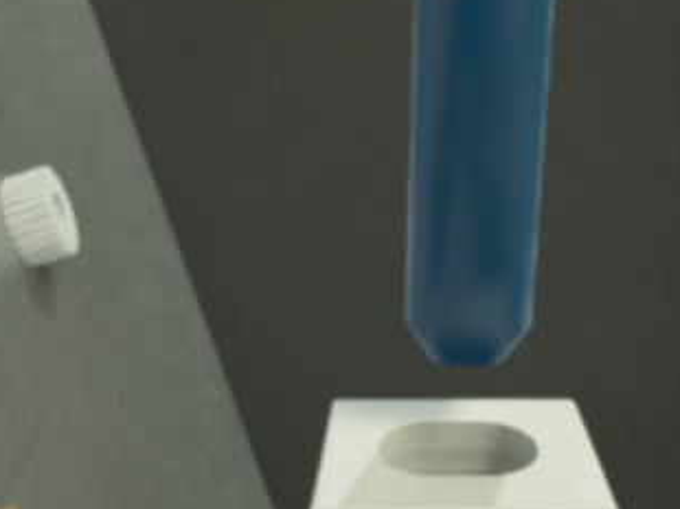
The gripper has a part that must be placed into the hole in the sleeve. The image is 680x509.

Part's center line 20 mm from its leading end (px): x=475, y=165
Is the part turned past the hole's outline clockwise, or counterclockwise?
counterclockwise
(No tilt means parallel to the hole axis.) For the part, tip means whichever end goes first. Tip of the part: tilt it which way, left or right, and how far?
2° to the right
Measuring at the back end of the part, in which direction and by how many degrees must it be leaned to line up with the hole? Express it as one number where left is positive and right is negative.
+2°
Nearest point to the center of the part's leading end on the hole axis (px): x=458, y=377
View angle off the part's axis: 61°
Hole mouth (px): x=458, y=447
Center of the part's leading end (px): x=466, y=354
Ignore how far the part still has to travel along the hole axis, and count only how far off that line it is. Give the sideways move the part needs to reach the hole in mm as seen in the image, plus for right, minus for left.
-0.8 mm
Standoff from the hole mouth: 6.9 mm
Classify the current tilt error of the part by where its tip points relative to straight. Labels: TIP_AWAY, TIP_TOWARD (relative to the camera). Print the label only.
TIP_AWAY
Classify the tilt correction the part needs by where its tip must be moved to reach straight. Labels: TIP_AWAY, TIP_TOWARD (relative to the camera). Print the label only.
TIP_TOWARD
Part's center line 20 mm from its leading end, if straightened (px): x=467, y=159
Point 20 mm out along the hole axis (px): x=458, y=243
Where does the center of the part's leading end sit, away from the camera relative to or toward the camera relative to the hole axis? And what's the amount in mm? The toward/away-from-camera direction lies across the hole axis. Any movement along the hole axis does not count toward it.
5.8 mm away
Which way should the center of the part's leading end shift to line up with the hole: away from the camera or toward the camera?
Toward
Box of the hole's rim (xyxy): [378, 421, 538, 476]
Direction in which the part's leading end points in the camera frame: [-0.03, 0.97, 0.25]
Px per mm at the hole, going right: 10.5
